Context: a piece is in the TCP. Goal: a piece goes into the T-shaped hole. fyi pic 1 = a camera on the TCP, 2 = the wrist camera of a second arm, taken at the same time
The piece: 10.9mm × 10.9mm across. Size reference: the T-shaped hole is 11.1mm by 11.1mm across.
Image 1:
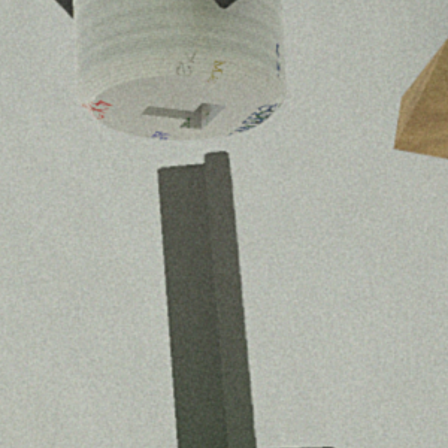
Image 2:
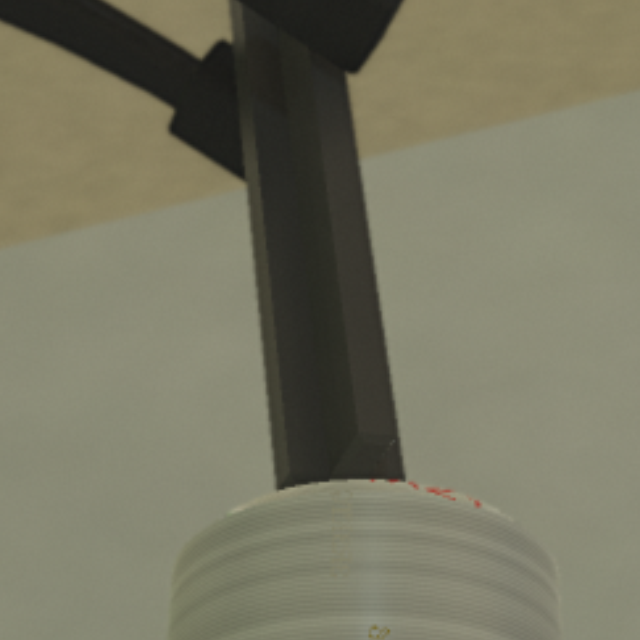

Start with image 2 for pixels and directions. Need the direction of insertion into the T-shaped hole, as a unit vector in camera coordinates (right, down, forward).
[0.03, 0.85, -0.53]
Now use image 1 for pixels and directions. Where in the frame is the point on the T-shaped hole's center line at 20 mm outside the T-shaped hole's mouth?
(184, 242)
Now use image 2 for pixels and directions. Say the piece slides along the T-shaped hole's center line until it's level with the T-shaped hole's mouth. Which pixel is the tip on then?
(355, 566)
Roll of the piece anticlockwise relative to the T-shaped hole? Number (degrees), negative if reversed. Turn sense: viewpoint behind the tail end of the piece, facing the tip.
24
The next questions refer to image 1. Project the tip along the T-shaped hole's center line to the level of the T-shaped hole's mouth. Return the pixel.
(192, 109)
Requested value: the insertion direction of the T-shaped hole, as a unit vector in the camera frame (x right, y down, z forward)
[-0.05, -0.99, 0.11]
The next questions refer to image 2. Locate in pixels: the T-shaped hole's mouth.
(386, 560)
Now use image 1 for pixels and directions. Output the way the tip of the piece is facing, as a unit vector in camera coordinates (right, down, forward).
[-0.10, -0.97, 0.22]
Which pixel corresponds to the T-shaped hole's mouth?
(179, 114)
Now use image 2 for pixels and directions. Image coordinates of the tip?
(356, 473)
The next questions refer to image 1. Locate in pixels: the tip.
(194, 167)
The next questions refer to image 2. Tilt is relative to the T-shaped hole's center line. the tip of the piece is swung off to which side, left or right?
right
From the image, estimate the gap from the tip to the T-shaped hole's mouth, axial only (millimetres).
9 mm
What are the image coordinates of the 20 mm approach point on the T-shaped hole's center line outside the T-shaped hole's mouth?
(387, 360)
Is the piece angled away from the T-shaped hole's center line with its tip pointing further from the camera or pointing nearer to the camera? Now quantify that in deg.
0 deg
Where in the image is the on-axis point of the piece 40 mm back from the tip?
(312, 127)
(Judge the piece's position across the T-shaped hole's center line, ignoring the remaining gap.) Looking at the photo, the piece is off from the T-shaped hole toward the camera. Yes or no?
No
